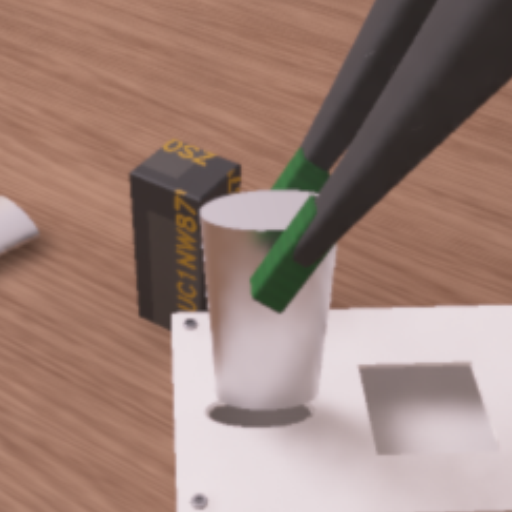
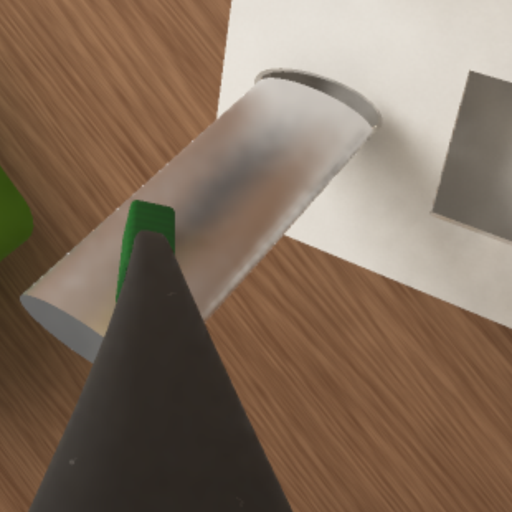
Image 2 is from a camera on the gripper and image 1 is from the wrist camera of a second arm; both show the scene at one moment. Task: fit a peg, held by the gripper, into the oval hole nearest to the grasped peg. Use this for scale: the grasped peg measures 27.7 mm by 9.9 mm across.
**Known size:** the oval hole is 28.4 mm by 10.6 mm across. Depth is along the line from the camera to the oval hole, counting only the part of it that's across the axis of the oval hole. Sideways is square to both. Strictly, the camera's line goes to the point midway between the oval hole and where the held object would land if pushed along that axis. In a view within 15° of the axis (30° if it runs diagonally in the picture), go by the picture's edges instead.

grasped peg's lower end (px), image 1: (267,393)
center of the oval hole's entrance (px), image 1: (260,411)
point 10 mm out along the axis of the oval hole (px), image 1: (262,385)
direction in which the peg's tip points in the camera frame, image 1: [0.04, 0.45, 0.89]
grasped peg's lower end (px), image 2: (313,108)
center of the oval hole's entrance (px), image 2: (315,101)
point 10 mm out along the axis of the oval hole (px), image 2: (295,117)
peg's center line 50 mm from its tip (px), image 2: (169,251)
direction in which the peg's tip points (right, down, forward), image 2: [0.60, -0.53, 0.59]
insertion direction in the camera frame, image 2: [0.54, -0.36, 0.76]
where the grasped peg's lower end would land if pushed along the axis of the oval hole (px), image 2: (324,99)
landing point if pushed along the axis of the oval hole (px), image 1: (266,407)
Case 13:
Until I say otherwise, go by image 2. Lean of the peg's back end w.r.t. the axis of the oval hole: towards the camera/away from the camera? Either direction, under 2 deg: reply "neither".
away
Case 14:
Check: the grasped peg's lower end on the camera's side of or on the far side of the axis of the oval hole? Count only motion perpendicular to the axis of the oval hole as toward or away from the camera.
camera's side
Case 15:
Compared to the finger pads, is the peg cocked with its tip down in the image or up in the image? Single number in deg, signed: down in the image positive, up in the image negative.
-25
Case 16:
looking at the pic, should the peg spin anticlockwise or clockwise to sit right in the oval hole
anticlockwise
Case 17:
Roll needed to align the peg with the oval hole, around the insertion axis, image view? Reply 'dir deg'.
ccw 3
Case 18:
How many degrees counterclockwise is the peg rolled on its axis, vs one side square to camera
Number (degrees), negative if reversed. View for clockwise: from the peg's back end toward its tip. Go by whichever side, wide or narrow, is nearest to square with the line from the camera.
29
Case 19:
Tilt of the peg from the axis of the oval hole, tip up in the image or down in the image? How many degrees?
up, 5 deg
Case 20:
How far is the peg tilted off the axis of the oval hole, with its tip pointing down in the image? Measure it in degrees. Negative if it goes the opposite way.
-5
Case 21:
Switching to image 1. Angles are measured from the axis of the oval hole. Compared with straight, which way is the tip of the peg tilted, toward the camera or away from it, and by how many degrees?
Away from the camera, 14°
